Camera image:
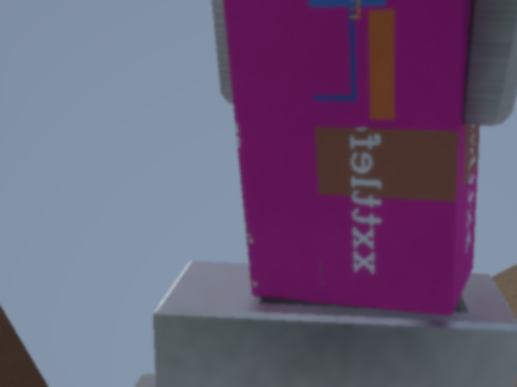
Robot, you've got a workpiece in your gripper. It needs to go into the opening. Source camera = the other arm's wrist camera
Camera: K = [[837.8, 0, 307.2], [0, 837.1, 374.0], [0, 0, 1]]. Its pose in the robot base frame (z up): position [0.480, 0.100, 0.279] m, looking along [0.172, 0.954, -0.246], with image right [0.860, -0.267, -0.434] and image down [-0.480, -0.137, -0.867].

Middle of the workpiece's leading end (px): (364, 284)
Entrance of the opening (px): (362, 291)
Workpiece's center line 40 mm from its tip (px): (359, 59)
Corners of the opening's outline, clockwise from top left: (269, 271), (455, 280), (469, 313), (258, 303)
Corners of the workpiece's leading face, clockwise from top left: (293, 257), (468, 271), (449, 316), (256, 297)
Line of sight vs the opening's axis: 74°
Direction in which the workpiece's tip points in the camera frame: [0.06, 0.86, 0.50]
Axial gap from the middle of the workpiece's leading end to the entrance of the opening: 0.0024 m
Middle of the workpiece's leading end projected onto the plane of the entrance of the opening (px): (363, 296)
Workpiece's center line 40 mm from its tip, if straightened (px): (378, 56)
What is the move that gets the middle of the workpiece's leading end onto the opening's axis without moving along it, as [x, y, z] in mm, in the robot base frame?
[1.2, 3.2, 0.3]
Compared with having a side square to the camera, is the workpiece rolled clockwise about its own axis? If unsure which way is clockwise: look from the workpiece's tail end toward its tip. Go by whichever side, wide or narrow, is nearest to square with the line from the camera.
Yes
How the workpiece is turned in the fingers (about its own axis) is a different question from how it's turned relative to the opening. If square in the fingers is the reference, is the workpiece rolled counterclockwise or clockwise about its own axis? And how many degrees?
Counterclockwise, 12°
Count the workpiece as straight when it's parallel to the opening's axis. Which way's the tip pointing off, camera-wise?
Away from the camera.
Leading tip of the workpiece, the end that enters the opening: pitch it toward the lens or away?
Toward the lens
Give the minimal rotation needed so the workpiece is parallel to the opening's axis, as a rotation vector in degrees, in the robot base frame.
[-5, 7, 4]
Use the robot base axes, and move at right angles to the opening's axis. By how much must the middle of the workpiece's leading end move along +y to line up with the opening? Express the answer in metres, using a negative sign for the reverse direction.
0.0032
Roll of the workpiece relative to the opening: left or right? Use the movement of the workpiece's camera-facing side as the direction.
Left
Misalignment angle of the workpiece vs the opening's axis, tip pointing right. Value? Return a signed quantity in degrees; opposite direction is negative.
4
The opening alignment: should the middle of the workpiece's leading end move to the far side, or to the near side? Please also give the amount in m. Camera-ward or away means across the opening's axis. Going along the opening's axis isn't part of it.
Far side, 0.0034 m
